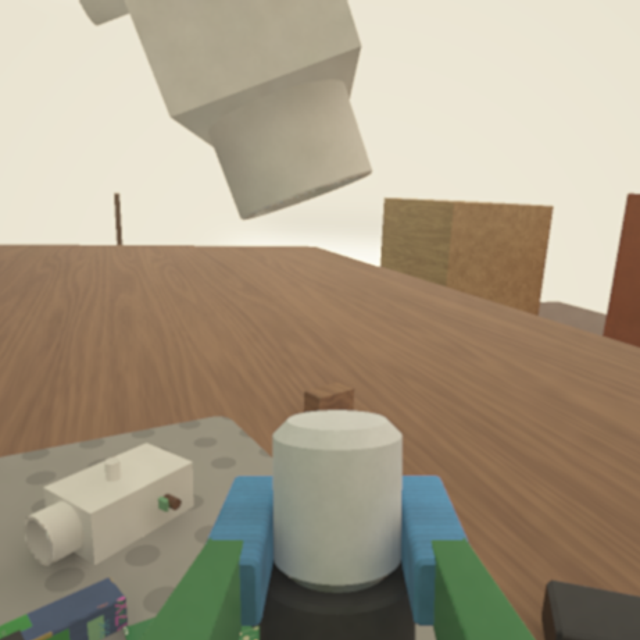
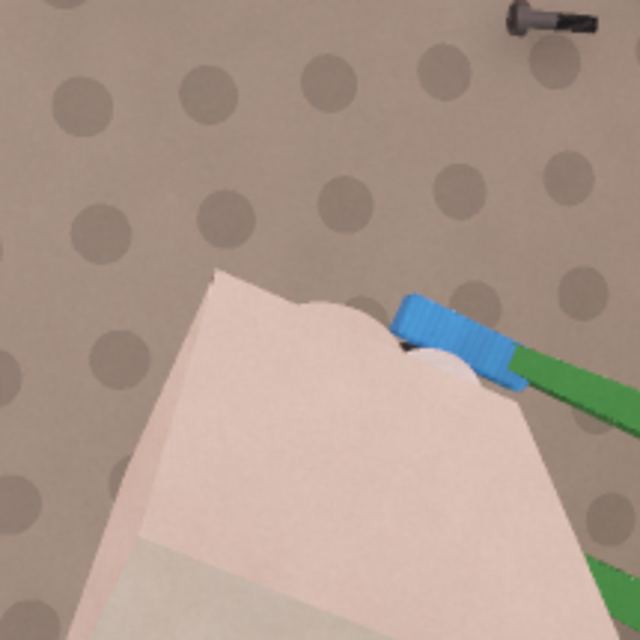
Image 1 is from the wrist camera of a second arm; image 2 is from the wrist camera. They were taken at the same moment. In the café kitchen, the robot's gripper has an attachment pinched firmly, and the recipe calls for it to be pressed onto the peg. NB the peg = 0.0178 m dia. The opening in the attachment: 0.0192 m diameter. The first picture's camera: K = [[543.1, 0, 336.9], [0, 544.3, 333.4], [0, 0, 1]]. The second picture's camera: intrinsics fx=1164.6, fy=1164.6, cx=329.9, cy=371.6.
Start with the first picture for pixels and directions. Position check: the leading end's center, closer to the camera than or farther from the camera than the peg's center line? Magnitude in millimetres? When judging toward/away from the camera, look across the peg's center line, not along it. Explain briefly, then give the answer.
Leading end at (307, 197), peg at (337, 419)
Gap along the axis ≈ 33.9 mm
Pushed straight on, it lands at (307, 400)
Its miss has a component of 18.8 px farther from the camera
Scale that way ≈ 1.16 px/mm
Offset = 18.8 / 1.16 = 16.2 mm
So: farther, 16.2 mm
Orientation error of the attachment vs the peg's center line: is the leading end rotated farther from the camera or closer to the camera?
farther
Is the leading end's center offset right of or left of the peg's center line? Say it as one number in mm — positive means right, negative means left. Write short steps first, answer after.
Leading end at (307, 197), peg at (337, 419)
Gap along the axis ≈ 33.9 mm
Pushed straight on, it lands at (307, 400)
Its miss has a component of 29.5 px left
Scale that way ≈ 6.51 px/mm
Offset = 29.5 / 6.51 = 4.5 mm
So: -4.5
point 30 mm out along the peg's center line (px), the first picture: (337, 201)
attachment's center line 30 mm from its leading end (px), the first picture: (240, 8)
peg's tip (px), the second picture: (428, 406)
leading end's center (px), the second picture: (319, 391)
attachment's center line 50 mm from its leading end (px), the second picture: (321, 610)
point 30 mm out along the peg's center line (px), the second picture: (450, 408)
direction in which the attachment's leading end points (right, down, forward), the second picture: [-0.01, -0.35, 0.94]
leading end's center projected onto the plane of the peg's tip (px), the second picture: (319, 391)
